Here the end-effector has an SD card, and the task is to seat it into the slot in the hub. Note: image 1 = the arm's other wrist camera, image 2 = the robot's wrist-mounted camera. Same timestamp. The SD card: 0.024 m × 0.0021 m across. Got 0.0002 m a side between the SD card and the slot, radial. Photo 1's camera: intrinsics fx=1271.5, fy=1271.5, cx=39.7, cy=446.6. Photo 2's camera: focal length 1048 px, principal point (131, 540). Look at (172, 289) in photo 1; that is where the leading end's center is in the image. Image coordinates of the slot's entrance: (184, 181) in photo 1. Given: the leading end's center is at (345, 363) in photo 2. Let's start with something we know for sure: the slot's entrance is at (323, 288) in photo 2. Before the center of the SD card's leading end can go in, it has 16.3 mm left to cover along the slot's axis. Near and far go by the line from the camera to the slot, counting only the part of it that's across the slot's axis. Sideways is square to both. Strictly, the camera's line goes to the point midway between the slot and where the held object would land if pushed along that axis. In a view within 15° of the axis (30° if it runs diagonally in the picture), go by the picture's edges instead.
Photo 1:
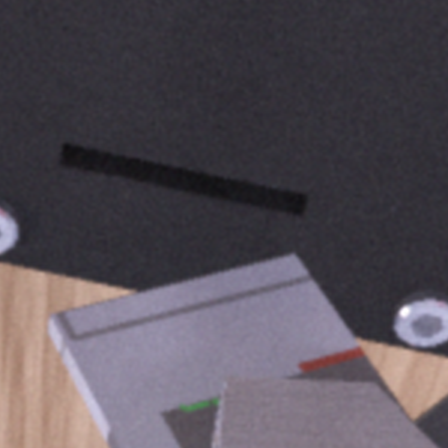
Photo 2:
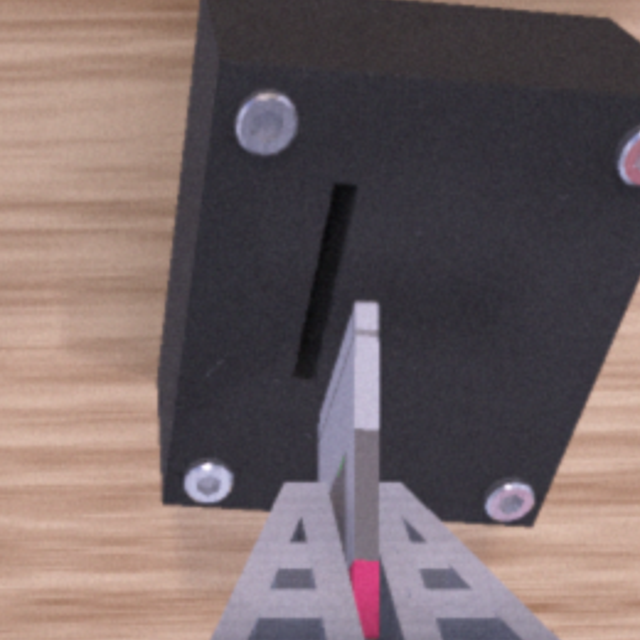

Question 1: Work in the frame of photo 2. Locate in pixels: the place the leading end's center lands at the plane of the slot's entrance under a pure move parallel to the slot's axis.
(323, 289)

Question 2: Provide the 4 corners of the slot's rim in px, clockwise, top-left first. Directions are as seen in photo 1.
(63, 144), (310, 197), (302, 217), (59, 165)

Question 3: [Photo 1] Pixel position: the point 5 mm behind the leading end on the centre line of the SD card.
(197, 329)

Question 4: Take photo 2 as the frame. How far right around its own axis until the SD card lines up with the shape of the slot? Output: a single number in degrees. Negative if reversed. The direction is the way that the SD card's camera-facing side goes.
5

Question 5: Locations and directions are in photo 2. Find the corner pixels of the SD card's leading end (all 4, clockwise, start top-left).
(355, 300), (378, 301), (338, 415), (319, 414)

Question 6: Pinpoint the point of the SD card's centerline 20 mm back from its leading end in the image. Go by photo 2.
(344, 547)

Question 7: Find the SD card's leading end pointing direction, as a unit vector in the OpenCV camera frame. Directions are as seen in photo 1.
[-0.37, -0.76, 0.54]

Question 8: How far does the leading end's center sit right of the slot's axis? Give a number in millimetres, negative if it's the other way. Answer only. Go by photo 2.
-0.1

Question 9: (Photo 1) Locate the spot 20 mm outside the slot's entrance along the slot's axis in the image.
(168, 317)

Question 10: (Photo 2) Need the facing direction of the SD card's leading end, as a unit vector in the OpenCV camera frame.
[0.07, -0.94, 0.32]

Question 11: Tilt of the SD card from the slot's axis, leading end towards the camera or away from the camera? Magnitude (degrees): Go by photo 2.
Towards, 27 degrees

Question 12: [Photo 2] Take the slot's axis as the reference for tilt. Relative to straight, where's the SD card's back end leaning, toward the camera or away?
It's leaning away from the camera.

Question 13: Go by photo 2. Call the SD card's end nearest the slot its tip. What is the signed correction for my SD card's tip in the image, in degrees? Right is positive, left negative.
-15°

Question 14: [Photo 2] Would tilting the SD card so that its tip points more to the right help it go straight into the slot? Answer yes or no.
no

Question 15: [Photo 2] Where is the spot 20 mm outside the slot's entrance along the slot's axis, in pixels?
(352, 382)

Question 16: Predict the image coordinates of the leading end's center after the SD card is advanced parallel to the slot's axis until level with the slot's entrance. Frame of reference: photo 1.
(185, 181)
